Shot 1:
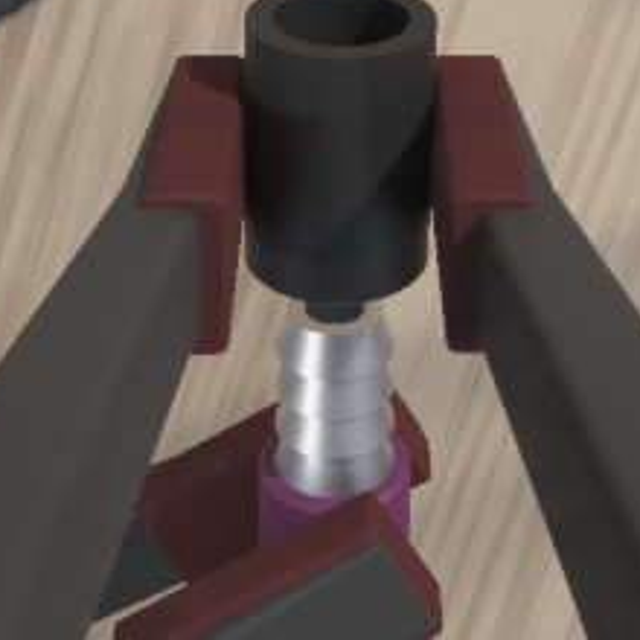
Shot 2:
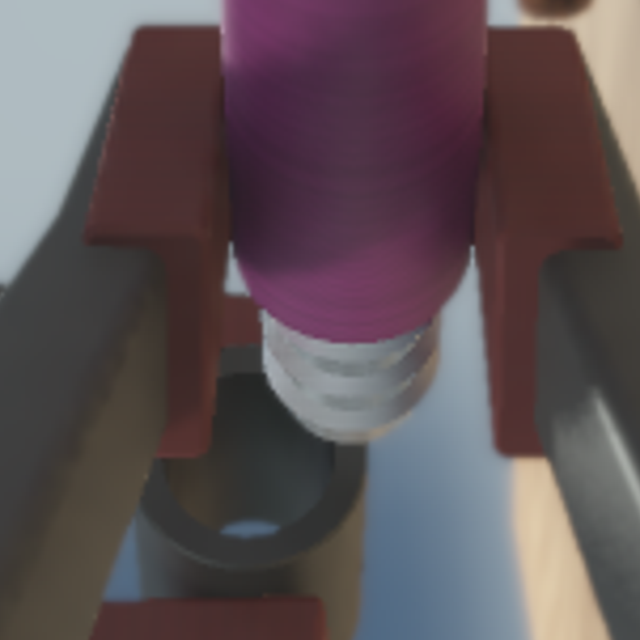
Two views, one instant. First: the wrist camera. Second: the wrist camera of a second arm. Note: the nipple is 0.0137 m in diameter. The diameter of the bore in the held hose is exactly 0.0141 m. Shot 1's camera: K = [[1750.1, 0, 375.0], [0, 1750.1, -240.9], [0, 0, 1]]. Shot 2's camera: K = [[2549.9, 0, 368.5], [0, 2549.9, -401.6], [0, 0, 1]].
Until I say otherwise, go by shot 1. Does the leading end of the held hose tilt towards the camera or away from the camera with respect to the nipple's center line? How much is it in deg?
1° away
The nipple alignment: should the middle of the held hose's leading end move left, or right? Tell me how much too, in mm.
0.1 mm left
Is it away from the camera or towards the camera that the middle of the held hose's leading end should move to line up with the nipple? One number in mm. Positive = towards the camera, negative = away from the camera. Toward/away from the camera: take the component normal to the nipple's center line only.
-8.3
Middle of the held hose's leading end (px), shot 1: (336, 253)
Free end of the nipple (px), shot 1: (334, 307)
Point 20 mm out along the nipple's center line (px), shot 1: (335, 145)
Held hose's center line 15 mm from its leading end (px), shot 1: (338, 126)
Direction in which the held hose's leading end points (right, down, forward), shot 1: [-0.02, 0.96, 0.28]
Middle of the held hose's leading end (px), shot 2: (248, 451)
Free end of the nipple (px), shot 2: (351, 380)
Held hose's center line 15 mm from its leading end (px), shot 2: (250, 536)
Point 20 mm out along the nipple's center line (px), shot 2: (350, 503)
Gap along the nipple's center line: 11.7 mm
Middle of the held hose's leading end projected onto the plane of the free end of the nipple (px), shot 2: (245, 377)
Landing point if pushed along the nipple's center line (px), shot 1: (335, 350)
